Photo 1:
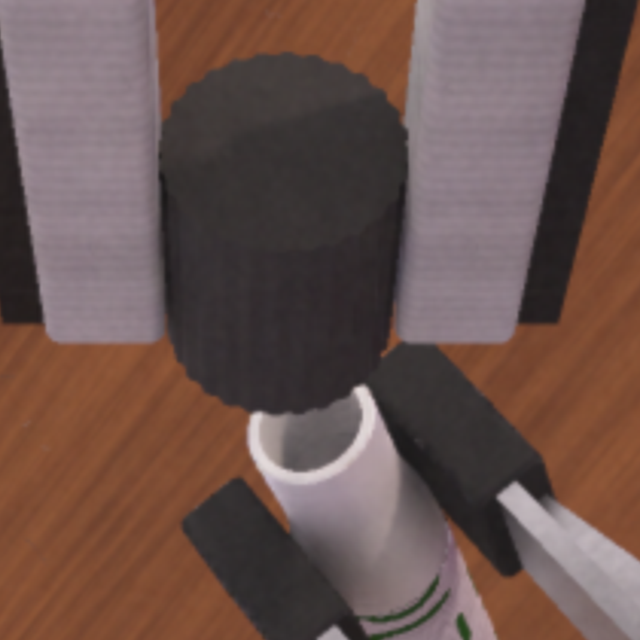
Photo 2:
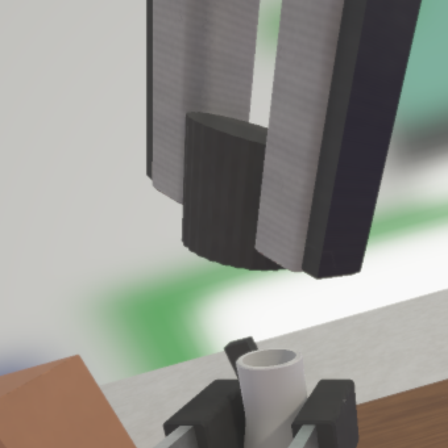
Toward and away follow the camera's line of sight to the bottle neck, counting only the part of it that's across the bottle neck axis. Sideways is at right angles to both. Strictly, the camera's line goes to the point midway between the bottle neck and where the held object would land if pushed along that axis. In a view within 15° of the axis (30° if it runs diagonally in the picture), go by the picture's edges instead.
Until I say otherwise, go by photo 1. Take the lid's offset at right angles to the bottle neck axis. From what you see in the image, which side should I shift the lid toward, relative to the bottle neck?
The left

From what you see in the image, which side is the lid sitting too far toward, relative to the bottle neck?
The right

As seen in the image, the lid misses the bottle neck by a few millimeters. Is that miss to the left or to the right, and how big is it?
To the right, 1.7 mm

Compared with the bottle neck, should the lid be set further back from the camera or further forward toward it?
Further back

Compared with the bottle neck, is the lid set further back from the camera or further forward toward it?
Further forward

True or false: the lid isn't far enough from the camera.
True

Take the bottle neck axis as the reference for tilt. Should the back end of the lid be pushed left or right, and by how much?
Left, 18°
